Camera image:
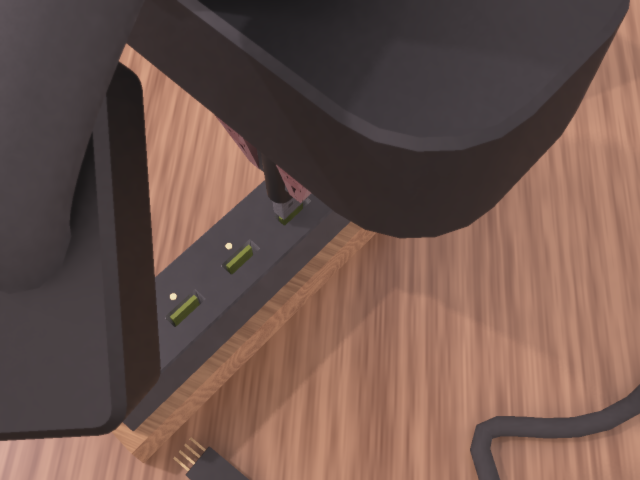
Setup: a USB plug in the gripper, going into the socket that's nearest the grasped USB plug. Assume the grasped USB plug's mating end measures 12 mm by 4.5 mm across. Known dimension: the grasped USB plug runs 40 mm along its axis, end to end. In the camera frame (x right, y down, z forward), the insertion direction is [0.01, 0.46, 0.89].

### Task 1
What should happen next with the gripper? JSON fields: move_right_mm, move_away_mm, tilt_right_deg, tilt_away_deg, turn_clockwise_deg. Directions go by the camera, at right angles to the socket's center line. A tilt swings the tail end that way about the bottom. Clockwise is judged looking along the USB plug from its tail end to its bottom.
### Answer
{"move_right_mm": 0.0, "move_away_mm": 0.0, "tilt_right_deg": 0, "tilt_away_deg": 0, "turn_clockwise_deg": 0}
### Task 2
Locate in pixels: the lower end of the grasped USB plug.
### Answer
(292, 203)
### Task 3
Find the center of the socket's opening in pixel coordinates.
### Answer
(292, 208)
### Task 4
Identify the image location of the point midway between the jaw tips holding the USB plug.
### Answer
(281, 175)
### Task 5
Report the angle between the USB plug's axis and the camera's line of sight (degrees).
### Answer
29.5°
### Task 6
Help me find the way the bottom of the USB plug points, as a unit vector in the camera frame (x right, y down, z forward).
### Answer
[0.01, 0.45, 0.89]
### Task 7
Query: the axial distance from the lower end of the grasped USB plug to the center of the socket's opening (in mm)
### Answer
3.4 mm
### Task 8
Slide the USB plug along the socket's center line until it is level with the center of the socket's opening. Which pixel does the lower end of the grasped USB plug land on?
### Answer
(292, 208)
